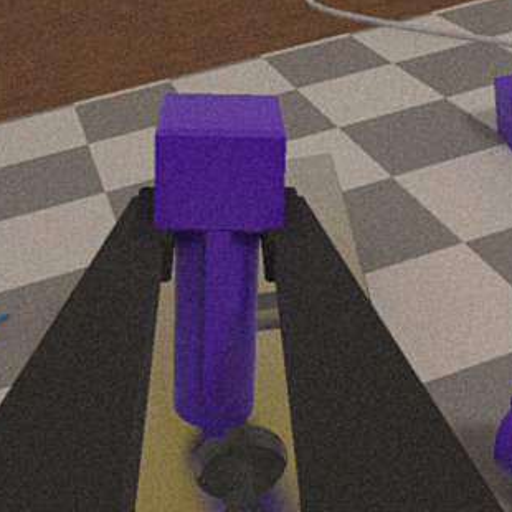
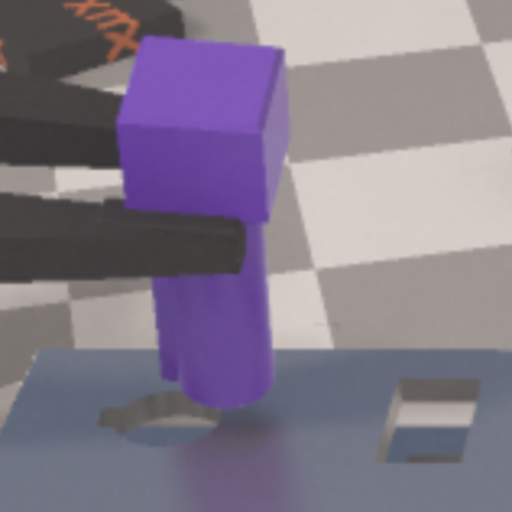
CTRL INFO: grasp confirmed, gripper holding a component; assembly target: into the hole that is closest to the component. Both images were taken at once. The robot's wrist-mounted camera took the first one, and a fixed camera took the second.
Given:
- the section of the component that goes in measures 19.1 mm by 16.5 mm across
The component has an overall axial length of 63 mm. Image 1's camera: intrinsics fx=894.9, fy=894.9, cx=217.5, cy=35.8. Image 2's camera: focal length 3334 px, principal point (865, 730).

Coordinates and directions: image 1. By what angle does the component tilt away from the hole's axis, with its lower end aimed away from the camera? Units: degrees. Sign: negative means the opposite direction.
-4.1
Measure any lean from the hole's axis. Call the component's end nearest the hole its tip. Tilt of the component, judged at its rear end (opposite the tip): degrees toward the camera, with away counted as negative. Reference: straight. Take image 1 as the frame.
-4.1°
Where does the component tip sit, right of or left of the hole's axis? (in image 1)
left
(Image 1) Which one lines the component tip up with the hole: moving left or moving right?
right
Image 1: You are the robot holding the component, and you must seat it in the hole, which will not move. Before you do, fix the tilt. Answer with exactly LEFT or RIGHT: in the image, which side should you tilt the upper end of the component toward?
LEFT
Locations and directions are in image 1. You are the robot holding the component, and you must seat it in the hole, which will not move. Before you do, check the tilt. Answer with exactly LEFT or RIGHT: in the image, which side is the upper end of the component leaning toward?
RIGHT
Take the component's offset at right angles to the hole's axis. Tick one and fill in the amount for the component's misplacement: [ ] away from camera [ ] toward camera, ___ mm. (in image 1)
Away from camera, 10.7 mm
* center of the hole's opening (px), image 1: (239, 460)
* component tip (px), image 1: (213, 406)
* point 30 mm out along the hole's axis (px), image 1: (215, 332)
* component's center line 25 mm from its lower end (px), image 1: (216, 294)
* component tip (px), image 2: (227, 381)
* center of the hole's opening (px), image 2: (167, 418)
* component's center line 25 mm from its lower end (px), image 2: (217, 267)
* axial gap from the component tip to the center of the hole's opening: 4.9 mm
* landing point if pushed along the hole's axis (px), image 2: (230, 405)
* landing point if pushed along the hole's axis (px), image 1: (217, 425)
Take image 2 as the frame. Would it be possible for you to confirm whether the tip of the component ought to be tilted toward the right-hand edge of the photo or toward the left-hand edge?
It ought to be tilted toward the right-hand edge.
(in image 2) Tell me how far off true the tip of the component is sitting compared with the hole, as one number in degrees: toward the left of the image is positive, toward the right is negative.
2.5°
